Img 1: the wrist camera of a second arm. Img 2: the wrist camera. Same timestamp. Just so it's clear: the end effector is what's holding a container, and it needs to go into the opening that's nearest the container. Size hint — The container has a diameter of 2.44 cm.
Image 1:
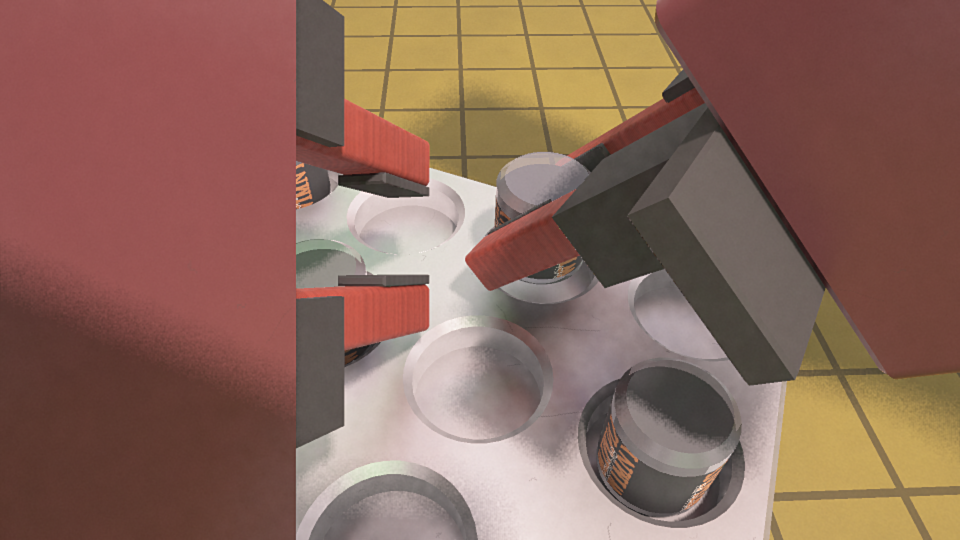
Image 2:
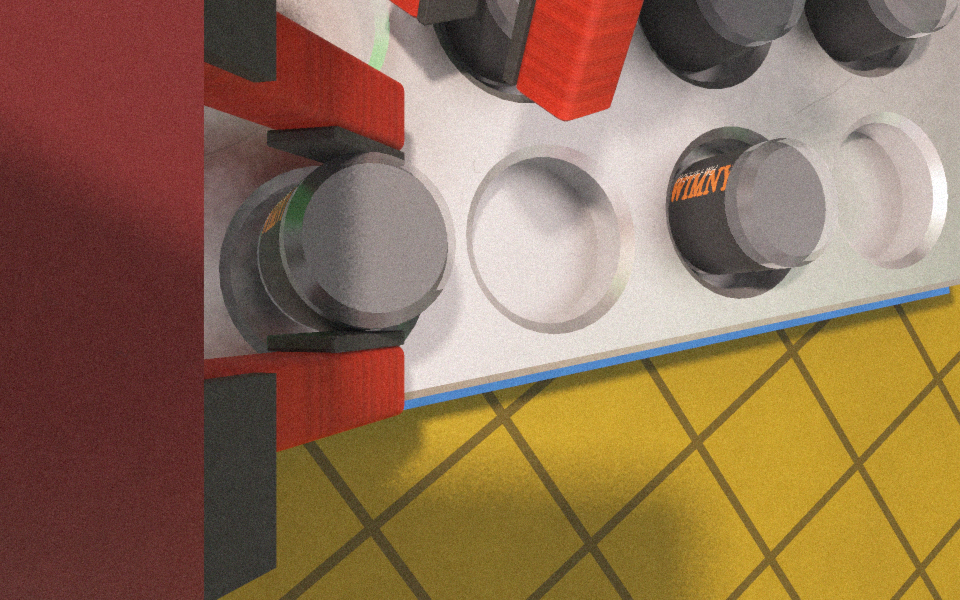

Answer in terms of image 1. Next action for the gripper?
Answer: It's lined up and straight, so guide it straight in.

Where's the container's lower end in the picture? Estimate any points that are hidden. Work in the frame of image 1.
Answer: (538, 255)

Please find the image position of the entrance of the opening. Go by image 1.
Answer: (541, 255)

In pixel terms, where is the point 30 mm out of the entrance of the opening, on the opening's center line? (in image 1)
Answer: (551, 168)

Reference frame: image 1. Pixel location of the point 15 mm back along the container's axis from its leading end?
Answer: (543, 215)

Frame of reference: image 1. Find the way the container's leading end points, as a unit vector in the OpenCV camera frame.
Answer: [-0.01, 0.66, 0.75]

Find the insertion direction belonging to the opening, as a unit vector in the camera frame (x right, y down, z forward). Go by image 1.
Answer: [-0.01, 0.68, 0.73]

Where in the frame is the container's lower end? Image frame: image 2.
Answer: (331, 258)

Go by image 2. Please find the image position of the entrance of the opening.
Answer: (328, 271)

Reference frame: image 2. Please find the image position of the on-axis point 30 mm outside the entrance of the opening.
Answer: (382, 256)

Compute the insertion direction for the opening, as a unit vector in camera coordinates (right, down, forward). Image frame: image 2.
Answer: [-0.39, 0.04, 0.92]

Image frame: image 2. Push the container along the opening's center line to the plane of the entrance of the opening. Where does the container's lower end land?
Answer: (328, 259)

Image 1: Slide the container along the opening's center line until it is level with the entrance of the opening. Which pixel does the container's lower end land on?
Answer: (537, 259)

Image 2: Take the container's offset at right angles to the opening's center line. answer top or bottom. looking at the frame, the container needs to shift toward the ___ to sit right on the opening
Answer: bottom

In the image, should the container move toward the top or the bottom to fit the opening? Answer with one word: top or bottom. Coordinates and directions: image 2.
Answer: bottom
